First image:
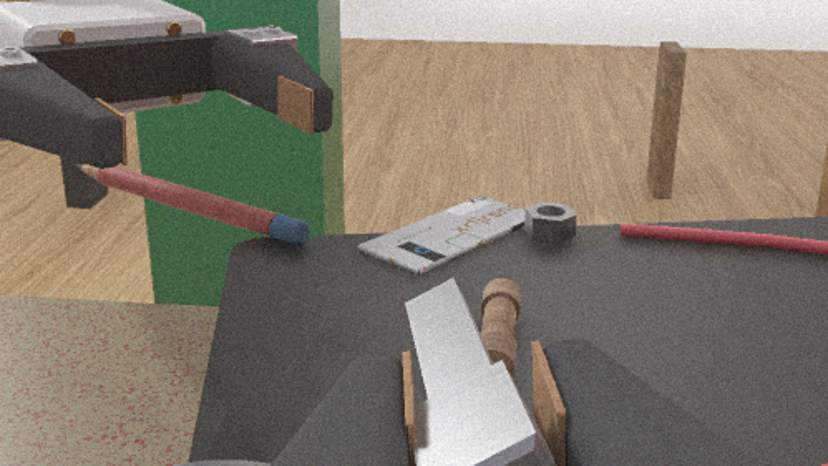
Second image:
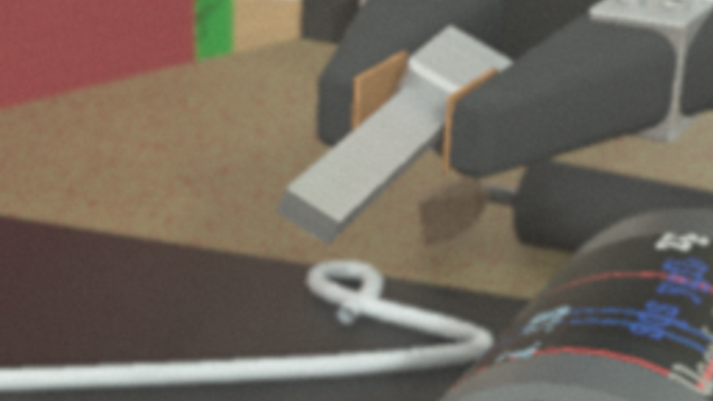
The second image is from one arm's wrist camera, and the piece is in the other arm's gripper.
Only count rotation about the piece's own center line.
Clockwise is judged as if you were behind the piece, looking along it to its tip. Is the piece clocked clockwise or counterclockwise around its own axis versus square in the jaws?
Counterclockwise
